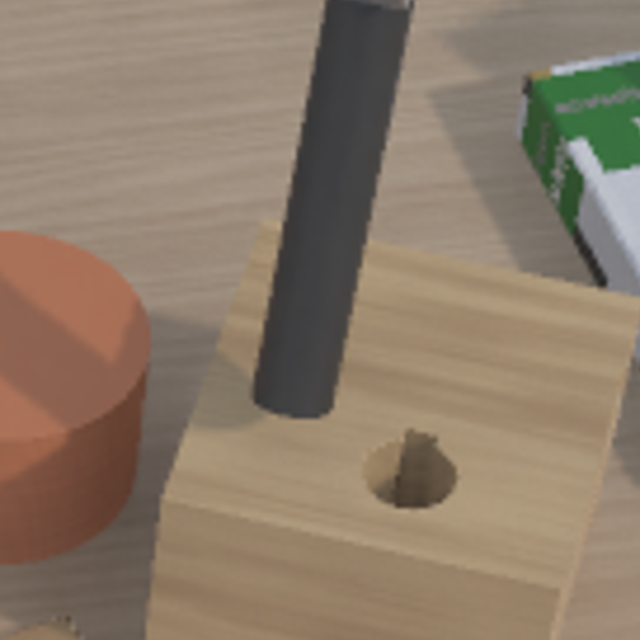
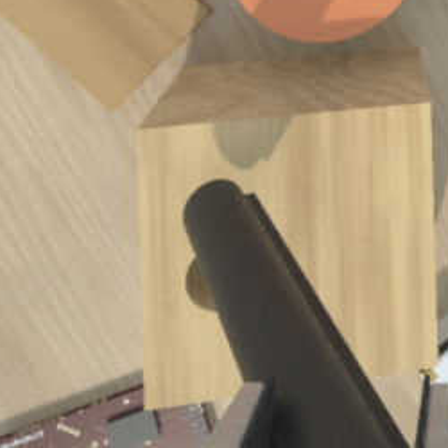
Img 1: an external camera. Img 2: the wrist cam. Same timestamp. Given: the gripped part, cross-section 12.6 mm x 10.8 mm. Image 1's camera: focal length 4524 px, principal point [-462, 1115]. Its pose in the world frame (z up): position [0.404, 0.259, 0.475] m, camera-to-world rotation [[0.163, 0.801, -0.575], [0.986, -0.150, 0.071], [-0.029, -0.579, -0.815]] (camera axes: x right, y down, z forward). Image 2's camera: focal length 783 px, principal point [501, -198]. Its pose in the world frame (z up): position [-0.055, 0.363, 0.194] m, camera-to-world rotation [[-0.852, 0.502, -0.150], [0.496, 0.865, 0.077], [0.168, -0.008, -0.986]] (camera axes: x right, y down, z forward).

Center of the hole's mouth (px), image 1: [408, 473]
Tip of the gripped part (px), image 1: [291, 400]
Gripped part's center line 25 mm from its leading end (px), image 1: [326, 221]
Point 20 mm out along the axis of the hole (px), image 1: [428, 364]
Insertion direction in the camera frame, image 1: [0.03, 0.58, 0.81]
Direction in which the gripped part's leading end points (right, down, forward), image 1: [-0.08, 0.82, 0.56]
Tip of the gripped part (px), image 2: [214, 209]
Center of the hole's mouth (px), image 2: [219, 278]
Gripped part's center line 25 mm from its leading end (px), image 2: [246, 277]
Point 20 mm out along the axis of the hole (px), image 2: [196, 349]
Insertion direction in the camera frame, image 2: [-0.17, 0.01, 0.99]
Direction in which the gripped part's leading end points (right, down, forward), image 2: [-0.52, 0.03, 0.86]
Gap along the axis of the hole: 0.0075 m
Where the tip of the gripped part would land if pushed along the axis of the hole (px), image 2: [221, 189]
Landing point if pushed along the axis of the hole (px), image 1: [285, 441]

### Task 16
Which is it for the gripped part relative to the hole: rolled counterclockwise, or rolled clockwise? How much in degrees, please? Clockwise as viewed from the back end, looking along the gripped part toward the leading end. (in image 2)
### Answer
2° clockwise

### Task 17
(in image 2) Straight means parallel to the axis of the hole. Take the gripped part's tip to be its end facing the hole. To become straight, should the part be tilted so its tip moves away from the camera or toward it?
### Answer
It should be tilted so its tip moves toward the camera.

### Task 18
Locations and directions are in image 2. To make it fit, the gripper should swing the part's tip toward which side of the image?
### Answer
Right

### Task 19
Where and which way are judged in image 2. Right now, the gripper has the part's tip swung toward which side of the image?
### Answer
Left

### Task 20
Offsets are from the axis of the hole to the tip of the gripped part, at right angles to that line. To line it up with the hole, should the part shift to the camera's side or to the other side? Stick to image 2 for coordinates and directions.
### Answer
the other side

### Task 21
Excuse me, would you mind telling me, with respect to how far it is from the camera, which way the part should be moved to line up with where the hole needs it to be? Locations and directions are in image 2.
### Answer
Farther from the camera

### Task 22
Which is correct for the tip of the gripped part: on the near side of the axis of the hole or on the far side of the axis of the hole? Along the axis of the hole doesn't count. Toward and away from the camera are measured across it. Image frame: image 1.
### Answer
Far side

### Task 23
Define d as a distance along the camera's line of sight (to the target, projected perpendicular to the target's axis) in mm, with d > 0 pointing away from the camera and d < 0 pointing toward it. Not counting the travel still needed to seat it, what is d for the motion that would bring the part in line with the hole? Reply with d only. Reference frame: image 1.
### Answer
-2.8
